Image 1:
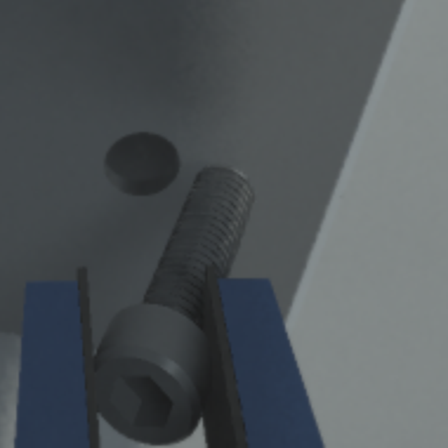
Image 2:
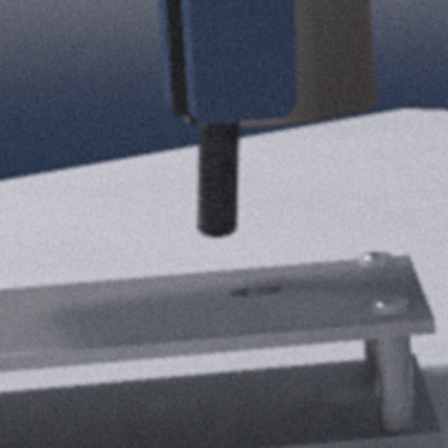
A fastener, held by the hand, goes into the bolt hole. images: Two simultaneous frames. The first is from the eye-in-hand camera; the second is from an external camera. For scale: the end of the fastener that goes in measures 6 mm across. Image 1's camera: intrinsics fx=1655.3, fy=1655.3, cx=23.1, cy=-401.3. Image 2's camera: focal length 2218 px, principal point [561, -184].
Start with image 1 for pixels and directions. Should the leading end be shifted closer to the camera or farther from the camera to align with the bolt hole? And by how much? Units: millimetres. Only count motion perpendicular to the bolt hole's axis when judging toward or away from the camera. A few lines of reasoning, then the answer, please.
Image 1: leading end at [225, 189], bolt hole at [142, 164]
Image 2: leading end at [217, 228], bolt hole at [256, 291]
Let g be the gap along the axis, d the offset away from image 1's camera, and s the offset to the right in image 1
s ≈ 7.4 mm
In image 1 it looks 3.1 mm out along the axis: 0.61 g + 0.79 d - 0.03 s = 3.1
In image 2 it looks 9.3 mm out along the axis: 0.98 g + 0.07 d + 0.17 s = 9.3
Solving: g = 8.4 mm, d = -2.3 mm
So: 2.3 mm farther
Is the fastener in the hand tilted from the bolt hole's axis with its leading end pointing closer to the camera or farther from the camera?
Farther
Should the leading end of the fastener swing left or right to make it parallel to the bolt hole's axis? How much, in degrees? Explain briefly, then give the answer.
Leading end at [225, 189]
20 mm back along its center line: [166, 338]
If it were straight, that would be at [258, 352]
The difference has a component of 88.7 px left
At about 12.34 px/mm, that's 88.7 / 12.34 = 7.2 mm
Its tail end leans asin(7.2 / 20) = 21° that way, so its leading end points right
So: 21 degrees left
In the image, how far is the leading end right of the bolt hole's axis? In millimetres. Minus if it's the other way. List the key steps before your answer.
Leading end at [225, 189], bolt hole at [142, 164]
Gap along the axis ≈ 8.4 mm
Pushed straight in, it lands at [213, 132]
Its miss has a component of 76.1 px right
Scale that way ≈ 10.28 px/mm
Offset = 76.1 / 10.28 = 7.4 mm
So: 7.4
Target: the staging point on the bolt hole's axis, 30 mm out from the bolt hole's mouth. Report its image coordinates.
[174, 404]
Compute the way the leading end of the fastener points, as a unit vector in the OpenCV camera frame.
[0.35, -0.29, 0.89]
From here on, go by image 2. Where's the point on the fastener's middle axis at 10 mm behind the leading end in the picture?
[218, 167]
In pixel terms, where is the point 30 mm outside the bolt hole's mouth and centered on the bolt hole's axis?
[244, 80]
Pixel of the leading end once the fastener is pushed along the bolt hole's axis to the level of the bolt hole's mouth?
[220, 286]
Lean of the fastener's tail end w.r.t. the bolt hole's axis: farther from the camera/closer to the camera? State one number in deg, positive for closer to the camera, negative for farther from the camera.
21
